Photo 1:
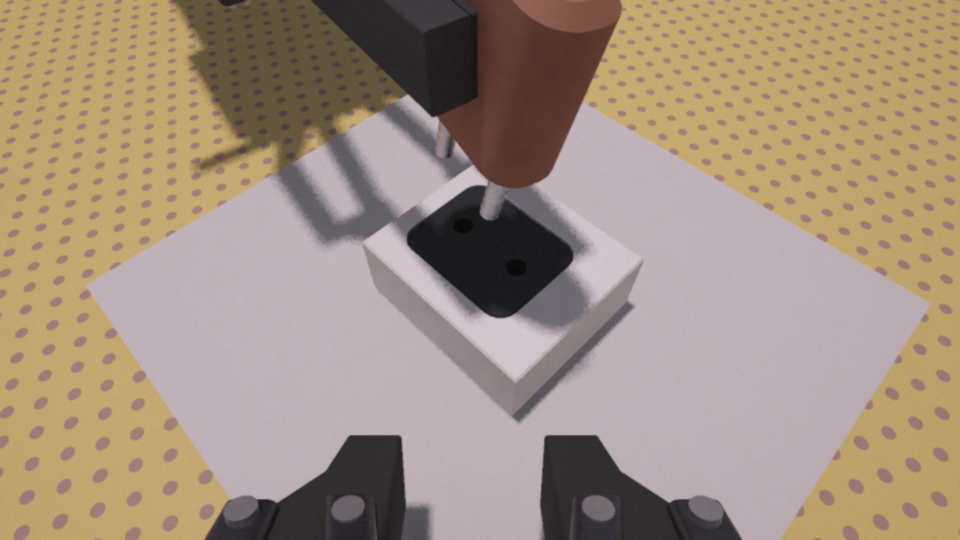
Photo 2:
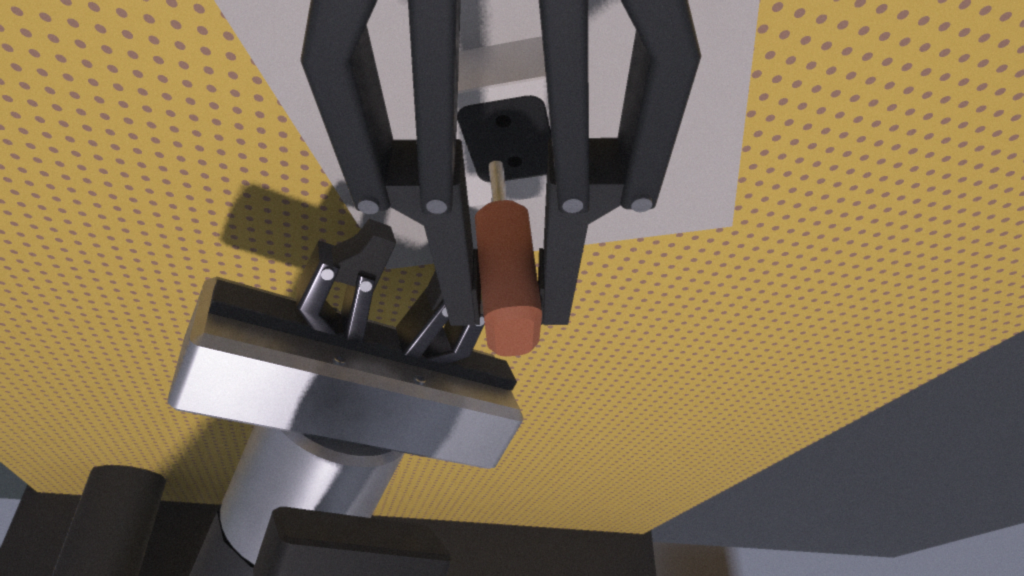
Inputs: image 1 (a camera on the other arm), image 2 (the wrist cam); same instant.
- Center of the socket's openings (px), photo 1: [488, 245]
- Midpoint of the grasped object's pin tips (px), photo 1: [465, 182]
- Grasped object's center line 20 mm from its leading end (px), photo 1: [482, 115]
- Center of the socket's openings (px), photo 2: [509, 142]
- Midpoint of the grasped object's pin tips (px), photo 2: [496, 181]
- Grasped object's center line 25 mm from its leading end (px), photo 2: [504, 249]
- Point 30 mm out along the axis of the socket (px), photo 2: [508, 208]
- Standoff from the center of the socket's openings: 21.9 mm
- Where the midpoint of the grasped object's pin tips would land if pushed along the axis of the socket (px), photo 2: [497, 133]
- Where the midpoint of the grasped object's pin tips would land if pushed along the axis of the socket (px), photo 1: [467, 242]

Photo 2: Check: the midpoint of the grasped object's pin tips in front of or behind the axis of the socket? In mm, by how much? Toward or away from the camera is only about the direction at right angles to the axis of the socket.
3.7 mm in front

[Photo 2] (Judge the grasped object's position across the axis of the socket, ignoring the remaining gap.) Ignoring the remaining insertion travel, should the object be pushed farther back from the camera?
Yes.

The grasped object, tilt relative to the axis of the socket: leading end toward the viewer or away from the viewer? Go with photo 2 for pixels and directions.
Toward

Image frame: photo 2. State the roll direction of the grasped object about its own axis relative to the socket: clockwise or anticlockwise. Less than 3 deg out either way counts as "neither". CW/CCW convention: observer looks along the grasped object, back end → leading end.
Clockwise

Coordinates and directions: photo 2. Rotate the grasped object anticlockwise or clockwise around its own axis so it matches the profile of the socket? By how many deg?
11 deg anticlockwise

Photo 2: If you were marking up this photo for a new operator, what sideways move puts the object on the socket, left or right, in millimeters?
Right, 4.0 mm

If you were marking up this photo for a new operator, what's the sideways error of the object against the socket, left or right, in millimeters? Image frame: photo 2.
Left, 4.0 mm

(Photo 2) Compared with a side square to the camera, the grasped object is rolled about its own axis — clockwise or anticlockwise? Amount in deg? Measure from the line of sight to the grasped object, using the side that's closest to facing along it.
2 deg clockwise

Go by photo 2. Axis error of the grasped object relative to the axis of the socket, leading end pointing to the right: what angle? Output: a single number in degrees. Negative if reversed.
-6

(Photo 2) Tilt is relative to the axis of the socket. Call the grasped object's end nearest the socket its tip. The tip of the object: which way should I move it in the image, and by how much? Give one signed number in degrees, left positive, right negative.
-6°

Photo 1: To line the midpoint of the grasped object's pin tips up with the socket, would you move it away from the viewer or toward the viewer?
Toward

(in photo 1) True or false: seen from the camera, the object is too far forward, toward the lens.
False
